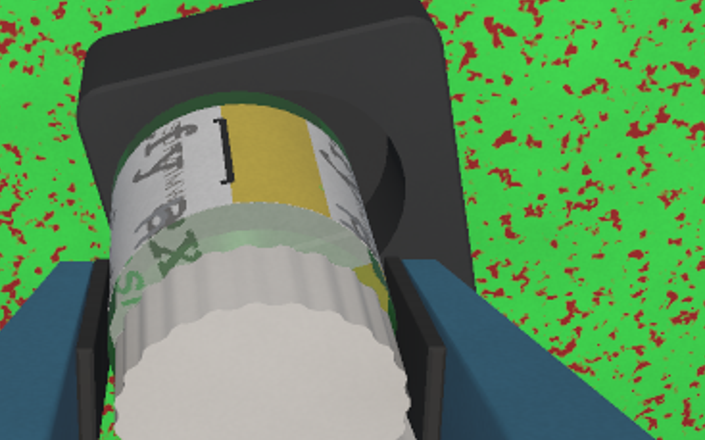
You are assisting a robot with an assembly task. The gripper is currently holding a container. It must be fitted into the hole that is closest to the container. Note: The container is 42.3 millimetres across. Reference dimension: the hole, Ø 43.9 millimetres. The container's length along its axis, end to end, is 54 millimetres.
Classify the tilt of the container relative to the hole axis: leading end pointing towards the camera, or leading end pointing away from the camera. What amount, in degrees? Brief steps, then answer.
Leading end at (231, 190)
50 mm back along its center line: (258, 392)
If it were straight, that would be at (252, 369)
The difference has a component of 24.8 px away from the camera
At about 5.71 px/mm, that's 24.8 / 5.71 = 4.3 mm
Its tail end leans asin(4.3 / 50) = 5° that way, so its leading end points towards the camera
Answer: towards, 5°
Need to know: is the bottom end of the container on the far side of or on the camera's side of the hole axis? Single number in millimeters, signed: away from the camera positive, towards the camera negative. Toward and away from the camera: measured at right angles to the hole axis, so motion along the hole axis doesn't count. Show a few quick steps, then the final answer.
Leading end at (231, 190), hole at (284, 200)
Gap along the axis ≈ 3.1 mm
Pushed straight in, it lands at (230, 182)
Its miss has a component of 26.4 px towards the camera
Scale that way ≈ 4.82 px/mm
Offset = 26.4 / 4.82 = 5.5 mm
Answer: -5.5
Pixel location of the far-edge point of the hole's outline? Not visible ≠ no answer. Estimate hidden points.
(298, 298)
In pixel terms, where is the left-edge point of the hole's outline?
(165, 219)
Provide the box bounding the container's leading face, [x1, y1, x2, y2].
[123, 96, 339, 275]
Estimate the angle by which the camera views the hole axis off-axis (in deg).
30°
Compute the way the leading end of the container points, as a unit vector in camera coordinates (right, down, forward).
[-0.03, -0.55, 0.83]
